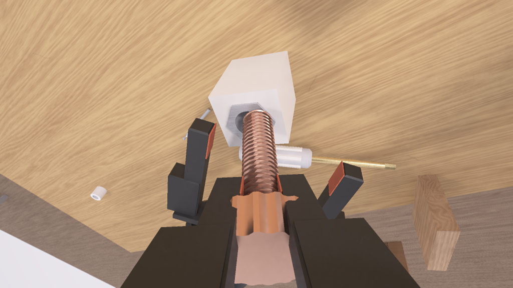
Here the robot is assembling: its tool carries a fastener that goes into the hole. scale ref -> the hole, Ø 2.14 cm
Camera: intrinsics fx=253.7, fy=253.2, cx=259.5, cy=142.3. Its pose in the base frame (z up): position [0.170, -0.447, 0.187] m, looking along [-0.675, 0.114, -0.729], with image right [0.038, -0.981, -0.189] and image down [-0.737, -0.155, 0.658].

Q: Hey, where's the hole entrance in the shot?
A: (250, 124)
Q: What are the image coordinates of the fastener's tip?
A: (257, 121)
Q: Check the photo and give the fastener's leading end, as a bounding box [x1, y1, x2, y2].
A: [244, 109, 271, 131]
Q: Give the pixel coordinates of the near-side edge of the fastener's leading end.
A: (261, 110)
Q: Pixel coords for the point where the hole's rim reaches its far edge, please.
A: (246, 135)
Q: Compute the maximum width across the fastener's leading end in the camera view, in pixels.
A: 27 px
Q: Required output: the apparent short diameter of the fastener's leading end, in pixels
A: 22 px
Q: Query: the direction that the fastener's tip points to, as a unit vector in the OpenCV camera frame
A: [-0.03, -0.66, 0.75]
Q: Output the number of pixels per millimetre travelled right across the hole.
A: 1.5
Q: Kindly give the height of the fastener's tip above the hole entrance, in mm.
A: 2.2 mm
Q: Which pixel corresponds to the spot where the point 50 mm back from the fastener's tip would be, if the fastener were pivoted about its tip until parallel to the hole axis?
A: (238, 178)
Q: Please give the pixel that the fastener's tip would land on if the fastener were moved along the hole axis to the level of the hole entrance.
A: (258, 119)
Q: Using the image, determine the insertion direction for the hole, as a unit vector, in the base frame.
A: [0.00, 0.00, -1.00]
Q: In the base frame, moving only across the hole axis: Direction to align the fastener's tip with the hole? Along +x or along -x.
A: -x
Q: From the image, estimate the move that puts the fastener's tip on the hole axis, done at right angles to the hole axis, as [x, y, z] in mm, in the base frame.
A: [-5.3, 5.5, 0.0]
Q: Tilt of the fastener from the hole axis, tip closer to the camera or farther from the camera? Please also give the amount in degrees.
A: farther, 4°
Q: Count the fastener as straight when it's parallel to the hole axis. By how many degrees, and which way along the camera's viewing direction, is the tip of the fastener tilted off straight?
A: 4° away from the camera
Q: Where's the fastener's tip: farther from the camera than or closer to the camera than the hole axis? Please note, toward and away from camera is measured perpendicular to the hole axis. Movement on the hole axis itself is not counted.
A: closer
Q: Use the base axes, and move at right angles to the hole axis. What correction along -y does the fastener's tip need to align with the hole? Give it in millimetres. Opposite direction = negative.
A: -5.5
